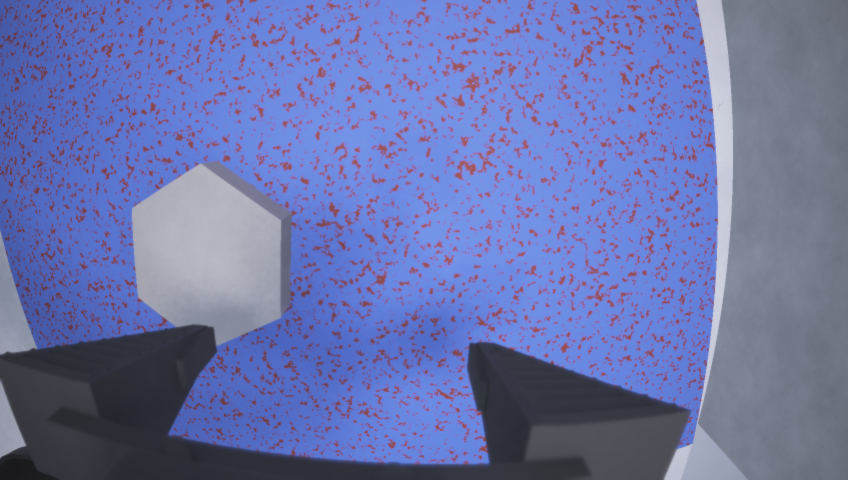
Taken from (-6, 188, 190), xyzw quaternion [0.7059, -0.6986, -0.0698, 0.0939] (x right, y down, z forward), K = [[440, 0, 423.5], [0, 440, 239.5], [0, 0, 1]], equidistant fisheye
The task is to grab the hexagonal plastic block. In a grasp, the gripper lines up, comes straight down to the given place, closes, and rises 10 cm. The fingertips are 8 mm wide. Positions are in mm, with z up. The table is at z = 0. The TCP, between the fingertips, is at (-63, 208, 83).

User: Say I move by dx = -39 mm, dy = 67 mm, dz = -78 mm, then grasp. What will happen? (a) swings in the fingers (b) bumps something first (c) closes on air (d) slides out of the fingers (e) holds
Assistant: d
